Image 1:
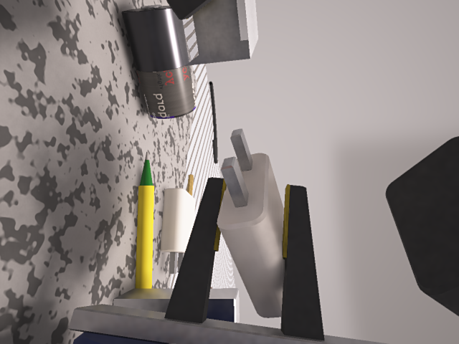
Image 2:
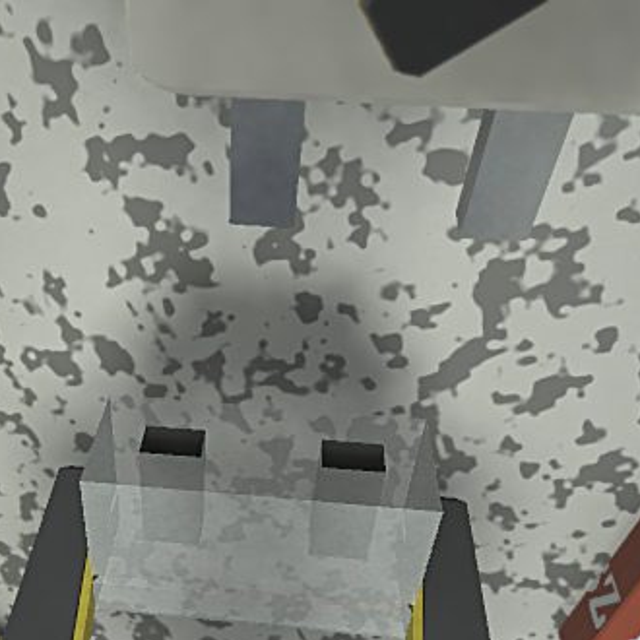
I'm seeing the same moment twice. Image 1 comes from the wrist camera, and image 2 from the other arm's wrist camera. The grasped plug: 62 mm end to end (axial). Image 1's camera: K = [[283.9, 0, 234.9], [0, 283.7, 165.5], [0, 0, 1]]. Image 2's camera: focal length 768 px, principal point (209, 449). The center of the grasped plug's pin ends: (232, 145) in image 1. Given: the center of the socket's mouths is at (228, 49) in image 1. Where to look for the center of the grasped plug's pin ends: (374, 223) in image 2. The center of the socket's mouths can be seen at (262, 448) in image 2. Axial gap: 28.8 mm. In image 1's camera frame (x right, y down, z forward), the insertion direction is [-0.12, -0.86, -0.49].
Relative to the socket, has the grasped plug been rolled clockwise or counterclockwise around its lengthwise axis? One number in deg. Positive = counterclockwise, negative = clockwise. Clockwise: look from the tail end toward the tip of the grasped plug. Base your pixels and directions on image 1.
0
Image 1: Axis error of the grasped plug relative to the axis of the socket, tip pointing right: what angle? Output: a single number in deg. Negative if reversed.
-10
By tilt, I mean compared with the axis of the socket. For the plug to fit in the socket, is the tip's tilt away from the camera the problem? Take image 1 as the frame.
Yes
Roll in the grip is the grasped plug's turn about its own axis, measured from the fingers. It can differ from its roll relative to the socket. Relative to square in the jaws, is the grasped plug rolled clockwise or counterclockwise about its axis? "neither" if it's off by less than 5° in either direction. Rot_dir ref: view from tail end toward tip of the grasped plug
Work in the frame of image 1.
neither
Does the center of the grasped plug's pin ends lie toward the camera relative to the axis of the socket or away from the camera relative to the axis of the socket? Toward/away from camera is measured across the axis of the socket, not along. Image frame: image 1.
Toward
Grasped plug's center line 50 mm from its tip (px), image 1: (269, 250)
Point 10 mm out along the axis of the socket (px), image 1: (232, 81)
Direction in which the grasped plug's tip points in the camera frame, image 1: [-0.30, -0.84, -0.46]
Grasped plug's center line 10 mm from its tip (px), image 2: (393, 126)
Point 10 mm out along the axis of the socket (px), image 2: (267, 381)
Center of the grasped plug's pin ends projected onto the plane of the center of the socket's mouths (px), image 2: (337, 447)
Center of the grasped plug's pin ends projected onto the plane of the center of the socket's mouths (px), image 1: (219, 55)
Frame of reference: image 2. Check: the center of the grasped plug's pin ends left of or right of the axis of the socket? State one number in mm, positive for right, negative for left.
9
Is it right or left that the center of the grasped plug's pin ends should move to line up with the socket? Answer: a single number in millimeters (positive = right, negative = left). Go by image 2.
-9
